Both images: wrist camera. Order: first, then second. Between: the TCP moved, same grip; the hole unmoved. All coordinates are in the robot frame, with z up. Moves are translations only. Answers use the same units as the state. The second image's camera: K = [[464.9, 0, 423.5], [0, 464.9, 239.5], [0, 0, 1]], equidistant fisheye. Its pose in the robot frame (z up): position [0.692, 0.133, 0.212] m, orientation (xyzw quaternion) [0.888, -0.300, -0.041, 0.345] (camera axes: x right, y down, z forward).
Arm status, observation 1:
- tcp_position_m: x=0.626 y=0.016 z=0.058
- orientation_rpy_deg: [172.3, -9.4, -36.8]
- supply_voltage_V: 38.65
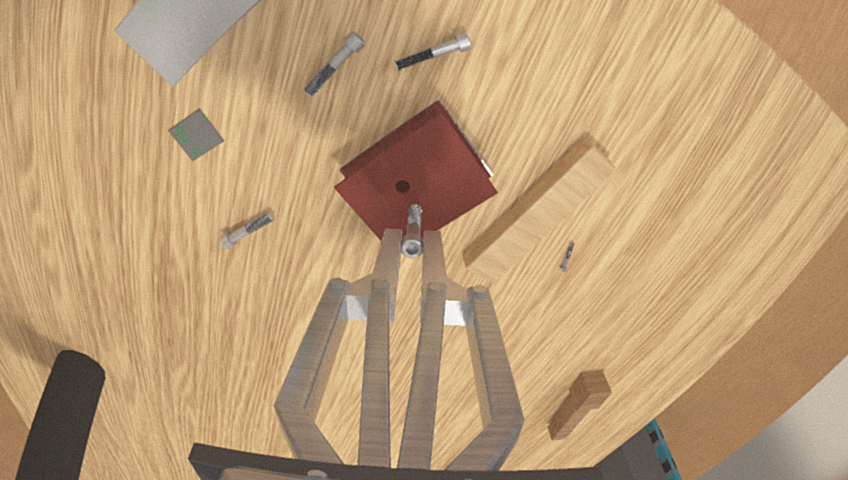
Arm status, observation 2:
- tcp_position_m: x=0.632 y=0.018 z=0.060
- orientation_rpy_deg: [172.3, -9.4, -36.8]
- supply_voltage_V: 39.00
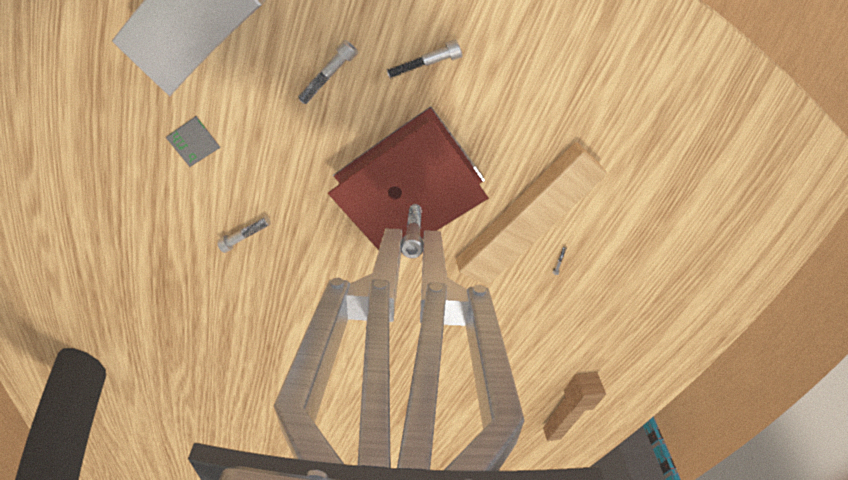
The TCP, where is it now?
x=0.632 y=0.018 z=0.060
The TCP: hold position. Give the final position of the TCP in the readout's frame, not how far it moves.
x=0.632 y=0.018 z=0.060
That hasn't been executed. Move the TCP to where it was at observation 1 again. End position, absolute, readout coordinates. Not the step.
x=0.626 y=0.016 z=0.058
